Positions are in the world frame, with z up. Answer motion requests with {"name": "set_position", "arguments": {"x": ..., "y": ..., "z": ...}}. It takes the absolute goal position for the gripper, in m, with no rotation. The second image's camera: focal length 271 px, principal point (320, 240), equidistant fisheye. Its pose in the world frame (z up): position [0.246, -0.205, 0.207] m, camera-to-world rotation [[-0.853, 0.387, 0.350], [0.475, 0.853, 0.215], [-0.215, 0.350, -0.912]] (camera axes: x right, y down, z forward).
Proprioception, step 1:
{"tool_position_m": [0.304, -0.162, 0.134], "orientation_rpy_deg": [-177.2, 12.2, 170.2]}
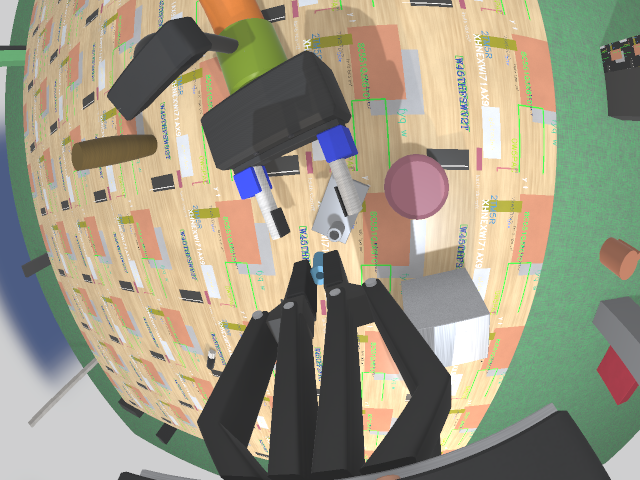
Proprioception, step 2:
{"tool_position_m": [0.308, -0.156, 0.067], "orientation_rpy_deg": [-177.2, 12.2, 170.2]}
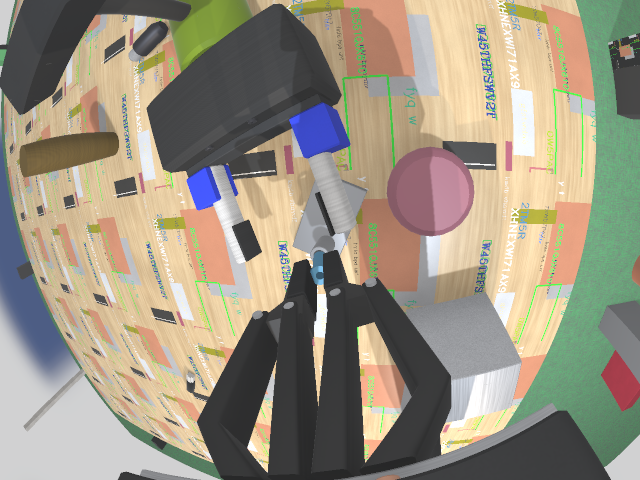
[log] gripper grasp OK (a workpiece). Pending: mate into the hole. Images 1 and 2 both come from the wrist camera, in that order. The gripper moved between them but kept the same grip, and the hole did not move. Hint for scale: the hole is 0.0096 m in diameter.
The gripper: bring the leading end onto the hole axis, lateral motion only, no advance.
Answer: {"name": "set_position", "arguments": {"x": 0.315, "y": -0.152, "z": 0.067}}
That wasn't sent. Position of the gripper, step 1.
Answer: [0.304, -0.162, 0.134]
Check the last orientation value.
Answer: [-177.2, 12.2, 170.2]
